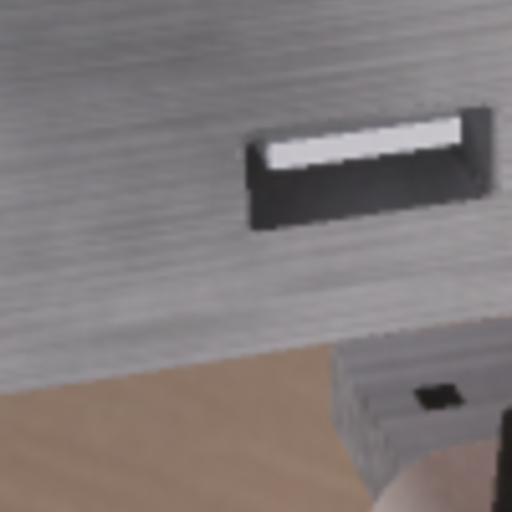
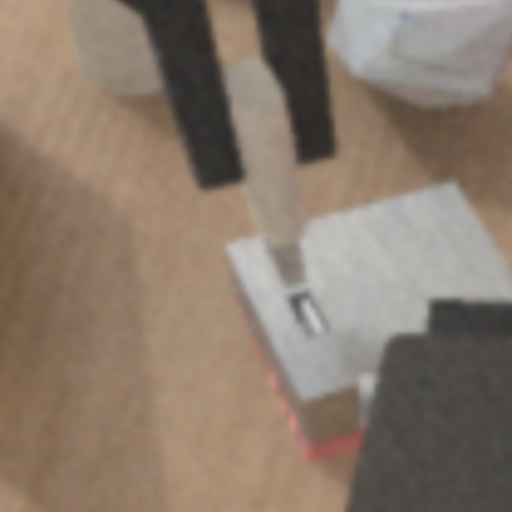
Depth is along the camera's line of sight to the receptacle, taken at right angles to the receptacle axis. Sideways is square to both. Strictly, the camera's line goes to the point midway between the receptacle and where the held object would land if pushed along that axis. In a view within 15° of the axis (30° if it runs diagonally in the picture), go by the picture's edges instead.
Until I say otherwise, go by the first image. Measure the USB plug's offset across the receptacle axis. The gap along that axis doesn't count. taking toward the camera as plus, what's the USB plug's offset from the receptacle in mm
-3 mm
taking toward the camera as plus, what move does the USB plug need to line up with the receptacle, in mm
+3 mm
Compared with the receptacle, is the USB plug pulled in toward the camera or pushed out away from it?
Pushed out
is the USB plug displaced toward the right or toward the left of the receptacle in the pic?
toward the left
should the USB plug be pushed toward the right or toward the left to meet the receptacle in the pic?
toward the right
